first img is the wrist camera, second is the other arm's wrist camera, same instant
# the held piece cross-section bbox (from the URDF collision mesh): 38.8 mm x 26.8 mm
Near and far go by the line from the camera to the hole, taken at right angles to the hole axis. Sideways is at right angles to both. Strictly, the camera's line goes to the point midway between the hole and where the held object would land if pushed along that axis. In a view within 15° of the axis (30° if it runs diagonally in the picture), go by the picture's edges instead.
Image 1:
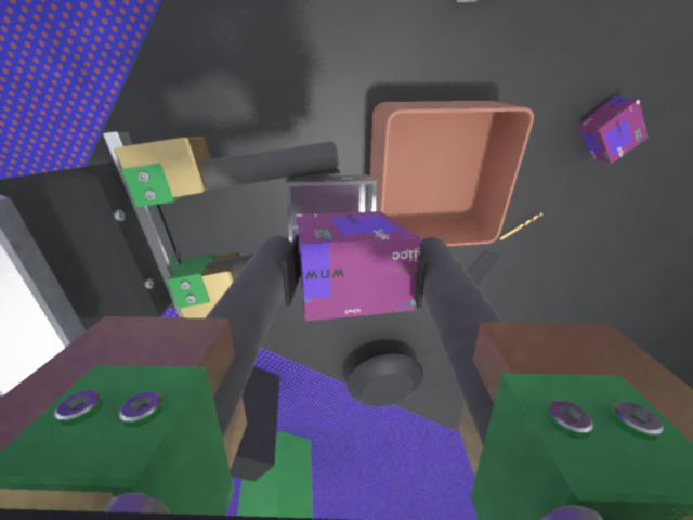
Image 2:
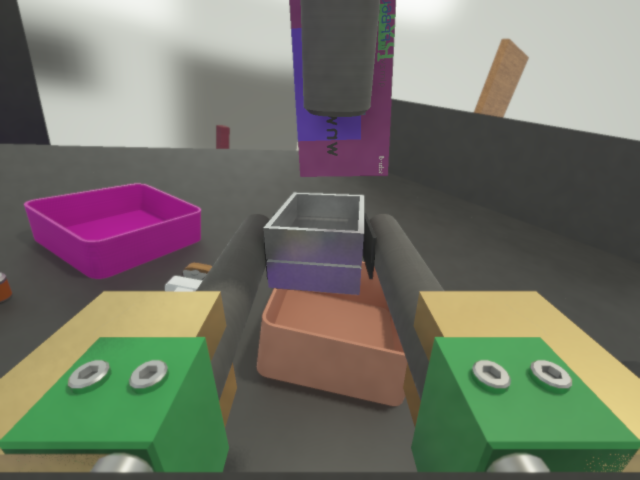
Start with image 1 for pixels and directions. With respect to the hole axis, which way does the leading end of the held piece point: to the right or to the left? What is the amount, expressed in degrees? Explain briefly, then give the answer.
Leading end at [339, 241]
30 mm back along its center line: [352, 262]
If it were straight, that would be at [349, 265]
The difference has a component of 3.7 px to the right
At about 2.63 px/mm, that's 3.7 / 2.63 = 1.4 mm
Its tail end leans asin(1.4 / 30) = 3° that way, so its leading end points to the left
=> Left, 3°
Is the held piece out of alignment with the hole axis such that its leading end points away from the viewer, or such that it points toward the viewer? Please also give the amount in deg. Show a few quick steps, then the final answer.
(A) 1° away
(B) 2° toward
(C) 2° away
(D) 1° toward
Leading end at [339, 241]
30 mm back along its center line: [352, 262]
If it were straight, that would be at [349, 265]
The difference has a component of 2.1 px toward the viewer
At about 2.39 px/mm, that's 2.1 / 2.39 = 0.9 mm
Its tail end leans asin(0.9 / 30) = 2° that way, so its leading end points away from the viewer
=> C
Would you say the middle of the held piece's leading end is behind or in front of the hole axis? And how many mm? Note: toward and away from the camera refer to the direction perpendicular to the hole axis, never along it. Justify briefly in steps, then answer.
Image 1: leading end at [339, 241], hole at [332, 214]
Image 2: leading end at [346, 167], hole at [321, 209]
Let g be the gap along the axis, d the offset away from image 1's camera, and s the offset to the right in image 1
s ≈ -1.6 mm
In image 1 it looks 12.7 mm out along the axis: 0.26 g + 0.97 d + 0.02 s = 12.7
In image 2 it looks 15.3 mm out along the axis: 0.95 g + 0.07 d + 0.3 s = 15.3
Solving: g = 16.0 mm, d = 8.8 mm
=> Behind, 8.8 mm
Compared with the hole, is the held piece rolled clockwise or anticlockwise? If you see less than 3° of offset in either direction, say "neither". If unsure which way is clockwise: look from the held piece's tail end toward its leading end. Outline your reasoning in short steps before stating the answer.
Across its leading end, its midline runs from [298, 243] to [379, 238]
Matched to the hole, that would run from [298, 243] to [379, 238]
So it's rolled about 0°
=> neither
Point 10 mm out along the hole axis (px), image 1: [334, 219]
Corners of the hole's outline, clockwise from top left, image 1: [289, 186], [372, 184], [371, 239], [293, 243]
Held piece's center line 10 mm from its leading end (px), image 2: [346, 138]
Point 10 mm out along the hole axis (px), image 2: [321, 183]
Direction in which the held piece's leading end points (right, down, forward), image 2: [0.04, 0.93, 0.38]
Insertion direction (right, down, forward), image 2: [0.00, 0.91, 0.41]
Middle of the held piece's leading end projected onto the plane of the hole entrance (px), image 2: [344, 208]
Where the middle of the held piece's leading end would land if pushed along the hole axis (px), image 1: [335, 231]
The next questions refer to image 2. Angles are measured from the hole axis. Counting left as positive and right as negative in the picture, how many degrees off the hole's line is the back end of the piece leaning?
2°
